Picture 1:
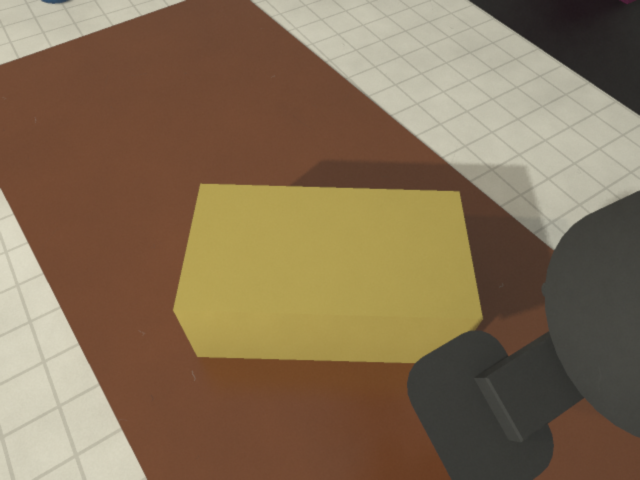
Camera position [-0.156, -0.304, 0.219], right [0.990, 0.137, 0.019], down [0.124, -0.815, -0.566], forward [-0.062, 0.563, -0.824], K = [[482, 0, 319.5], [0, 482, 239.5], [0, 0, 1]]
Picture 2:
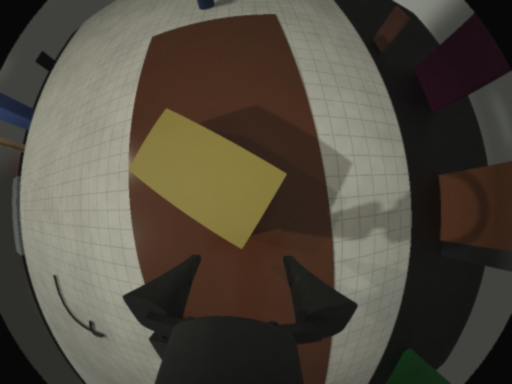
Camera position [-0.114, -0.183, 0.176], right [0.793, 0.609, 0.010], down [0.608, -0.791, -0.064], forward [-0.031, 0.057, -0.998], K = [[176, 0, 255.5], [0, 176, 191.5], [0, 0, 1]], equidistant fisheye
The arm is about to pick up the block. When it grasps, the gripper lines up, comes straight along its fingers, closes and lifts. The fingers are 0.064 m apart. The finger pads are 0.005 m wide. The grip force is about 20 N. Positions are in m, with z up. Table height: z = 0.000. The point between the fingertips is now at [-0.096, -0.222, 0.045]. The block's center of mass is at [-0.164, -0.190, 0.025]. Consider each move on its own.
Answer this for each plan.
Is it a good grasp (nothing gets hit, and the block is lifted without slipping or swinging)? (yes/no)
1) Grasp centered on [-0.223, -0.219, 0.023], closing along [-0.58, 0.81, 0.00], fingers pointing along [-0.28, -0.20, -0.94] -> no
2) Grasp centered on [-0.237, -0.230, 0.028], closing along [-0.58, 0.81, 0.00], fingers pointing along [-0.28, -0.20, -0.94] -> no
